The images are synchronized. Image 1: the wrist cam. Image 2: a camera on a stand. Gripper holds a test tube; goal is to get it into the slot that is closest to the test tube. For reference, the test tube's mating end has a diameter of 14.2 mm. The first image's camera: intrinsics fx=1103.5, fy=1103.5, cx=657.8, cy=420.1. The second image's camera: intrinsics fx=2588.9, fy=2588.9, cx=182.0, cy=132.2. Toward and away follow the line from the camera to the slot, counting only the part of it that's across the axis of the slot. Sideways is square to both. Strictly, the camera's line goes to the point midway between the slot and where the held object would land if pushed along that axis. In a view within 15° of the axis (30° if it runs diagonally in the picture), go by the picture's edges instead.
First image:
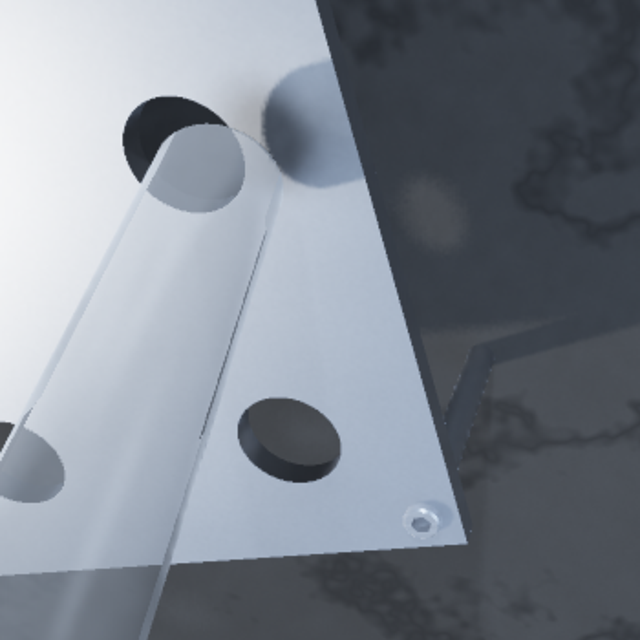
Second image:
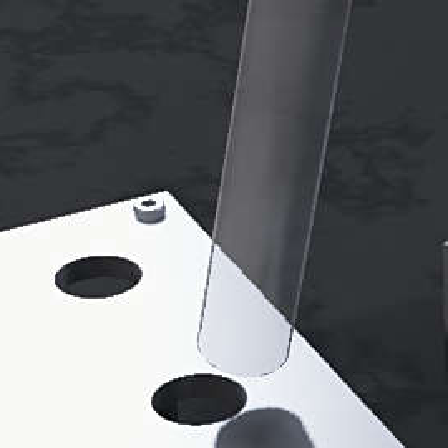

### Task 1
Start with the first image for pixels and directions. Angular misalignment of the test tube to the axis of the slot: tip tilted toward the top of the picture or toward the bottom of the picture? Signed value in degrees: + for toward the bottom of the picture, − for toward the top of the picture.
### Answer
-11

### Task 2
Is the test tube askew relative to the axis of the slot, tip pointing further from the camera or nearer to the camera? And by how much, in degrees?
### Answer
3° further

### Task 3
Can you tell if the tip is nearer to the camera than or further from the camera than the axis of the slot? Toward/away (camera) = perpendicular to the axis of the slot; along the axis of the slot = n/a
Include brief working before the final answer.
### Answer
The first image: tip at (221, 177), slot at (184, 156)
The second image: tip at (242, 352), slot at (199, 399)
Let g be the gap along the axis, d the offset away from the first image's camera, and s the offset downward in the first image
s ≈ 4.4 mm
In the first image it looks -1.3 mm out along the axis: 0.53 g + 0.85 d - 0.02 s = -1.3
In the second image it looks 6.6 mm out along the axis: 0.84 g - 0.43 d - 0.33 s = 6.6
Solving: g = 6.7 mm, d = -5.6 mm
Final answer: nearer

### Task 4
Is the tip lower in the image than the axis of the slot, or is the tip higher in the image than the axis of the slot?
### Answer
lower
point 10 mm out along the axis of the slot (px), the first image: (149, 186)
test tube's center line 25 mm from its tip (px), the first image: (173, 294)
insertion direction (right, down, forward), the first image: [0.04, -0.55, 0.83]
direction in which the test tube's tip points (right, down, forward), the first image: [-0.11, -0.64, 0.76]
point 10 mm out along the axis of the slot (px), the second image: (195, 343)
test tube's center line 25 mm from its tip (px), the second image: (265, 213)
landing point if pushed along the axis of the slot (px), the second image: (244, 390)
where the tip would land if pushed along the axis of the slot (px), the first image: (242, 157)
